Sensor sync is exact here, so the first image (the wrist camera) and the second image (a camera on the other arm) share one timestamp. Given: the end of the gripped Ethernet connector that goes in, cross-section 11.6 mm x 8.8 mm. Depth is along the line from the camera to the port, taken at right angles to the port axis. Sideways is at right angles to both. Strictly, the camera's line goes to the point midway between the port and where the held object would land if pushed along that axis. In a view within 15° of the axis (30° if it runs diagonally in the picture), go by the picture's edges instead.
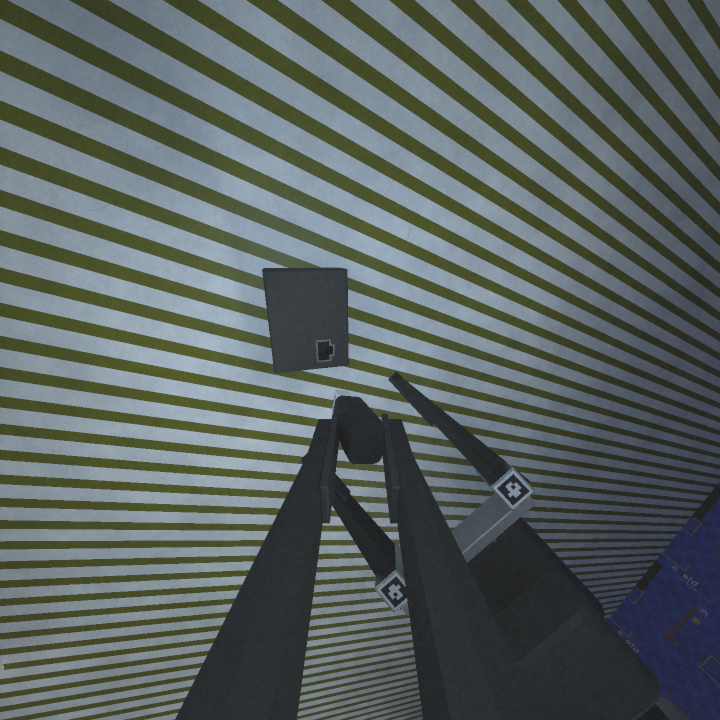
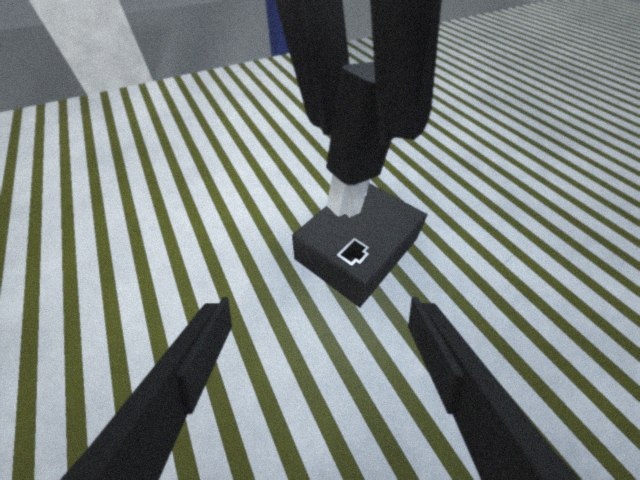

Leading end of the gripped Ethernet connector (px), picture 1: [339, 401]
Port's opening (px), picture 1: [323, 350]
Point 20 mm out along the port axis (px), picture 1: [329, 362]
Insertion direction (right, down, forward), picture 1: [-0.28, -0.34, 0.90]
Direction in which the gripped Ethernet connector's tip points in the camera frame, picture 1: [-0.29, -0.20, 0.94]
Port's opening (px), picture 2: [353, 251]
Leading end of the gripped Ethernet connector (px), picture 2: [344, 206]
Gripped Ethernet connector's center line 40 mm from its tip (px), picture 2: [372, 89]
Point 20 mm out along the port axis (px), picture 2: [357, 224]
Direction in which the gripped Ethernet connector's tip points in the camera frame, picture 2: [-0.12, 0.68, 0.72]
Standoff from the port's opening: 42 mm
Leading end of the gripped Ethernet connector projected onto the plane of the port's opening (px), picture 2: [338, 269]
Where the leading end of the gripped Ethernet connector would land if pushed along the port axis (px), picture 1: [325, 370]
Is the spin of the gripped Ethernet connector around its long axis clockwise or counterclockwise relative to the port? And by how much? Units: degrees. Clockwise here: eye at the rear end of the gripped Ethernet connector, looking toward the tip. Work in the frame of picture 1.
Clockwise, 12.9°
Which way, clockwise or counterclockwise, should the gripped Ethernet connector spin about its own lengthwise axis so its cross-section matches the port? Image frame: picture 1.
Counterclockwise
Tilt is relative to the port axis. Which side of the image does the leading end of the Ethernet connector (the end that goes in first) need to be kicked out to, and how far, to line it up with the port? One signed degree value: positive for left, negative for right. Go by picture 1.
-4.2°
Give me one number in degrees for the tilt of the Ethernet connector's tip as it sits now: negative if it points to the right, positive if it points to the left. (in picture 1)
+4.2°
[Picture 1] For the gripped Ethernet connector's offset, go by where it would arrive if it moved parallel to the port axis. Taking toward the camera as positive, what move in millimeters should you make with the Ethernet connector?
12 mm
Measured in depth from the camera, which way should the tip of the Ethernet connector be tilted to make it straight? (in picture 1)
Toward the camera
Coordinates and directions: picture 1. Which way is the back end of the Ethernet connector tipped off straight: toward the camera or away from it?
The back end is tipped toward the camera.
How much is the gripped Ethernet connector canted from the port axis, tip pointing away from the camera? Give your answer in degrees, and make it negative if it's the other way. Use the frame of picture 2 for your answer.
-6.6
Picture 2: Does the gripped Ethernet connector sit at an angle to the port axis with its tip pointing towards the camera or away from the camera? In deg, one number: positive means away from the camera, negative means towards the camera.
-6.6
